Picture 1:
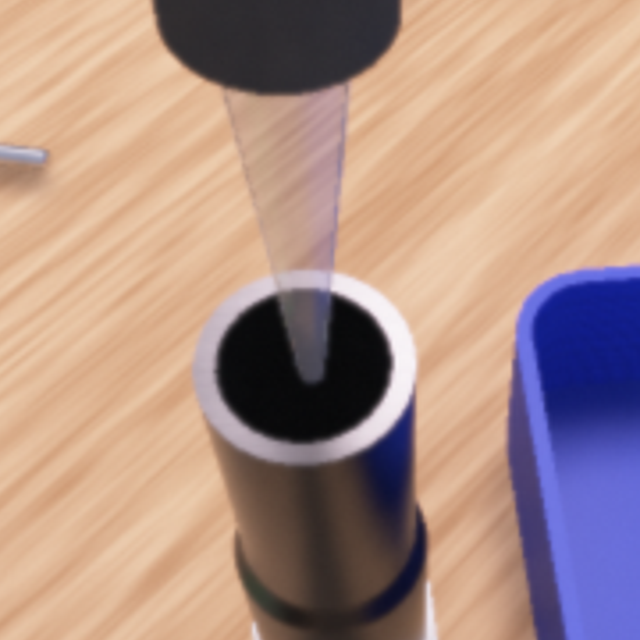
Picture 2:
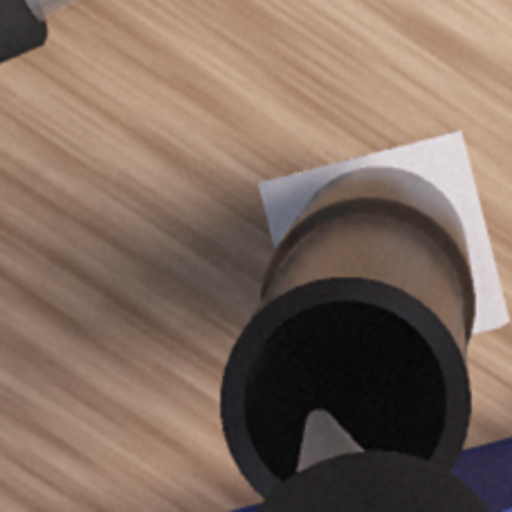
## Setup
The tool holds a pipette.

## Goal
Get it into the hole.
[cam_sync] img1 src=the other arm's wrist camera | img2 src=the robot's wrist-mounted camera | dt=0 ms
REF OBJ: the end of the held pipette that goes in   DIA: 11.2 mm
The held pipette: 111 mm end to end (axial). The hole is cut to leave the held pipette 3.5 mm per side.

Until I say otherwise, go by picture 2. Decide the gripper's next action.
Swing the pipette's back end 8° left, pivoting on its tip. Then push it straight in.
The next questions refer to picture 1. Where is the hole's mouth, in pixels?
(304, 363)
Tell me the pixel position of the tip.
(311, 373)
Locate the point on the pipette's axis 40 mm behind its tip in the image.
(284, 66)
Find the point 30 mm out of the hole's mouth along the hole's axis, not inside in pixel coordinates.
(279, 191)
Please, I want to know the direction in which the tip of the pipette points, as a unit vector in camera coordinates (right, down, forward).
[-0.08, 0.56, 0.83]
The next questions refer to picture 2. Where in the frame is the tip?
(319, 422)
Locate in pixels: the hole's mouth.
(345, 402)
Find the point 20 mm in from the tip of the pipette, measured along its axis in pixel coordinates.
(336, 484)
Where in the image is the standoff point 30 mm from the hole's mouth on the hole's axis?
(323, 500)
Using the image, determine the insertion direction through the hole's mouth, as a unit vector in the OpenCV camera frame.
[-0.01, 0.03, 1.00]
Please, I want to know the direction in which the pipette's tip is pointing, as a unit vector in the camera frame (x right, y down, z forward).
[-0.15, 0.04, 0.99]
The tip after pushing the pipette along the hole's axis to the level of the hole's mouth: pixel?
(320, 416)
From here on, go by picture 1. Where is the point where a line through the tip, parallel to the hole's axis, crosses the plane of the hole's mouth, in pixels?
(313, 384)
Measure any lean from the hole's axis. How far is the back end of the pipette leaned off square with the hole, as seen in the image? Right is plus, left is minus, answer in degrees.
2°
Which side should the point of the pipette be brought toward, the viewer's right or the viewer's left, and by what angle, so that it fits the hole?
The viewer's right, 2°
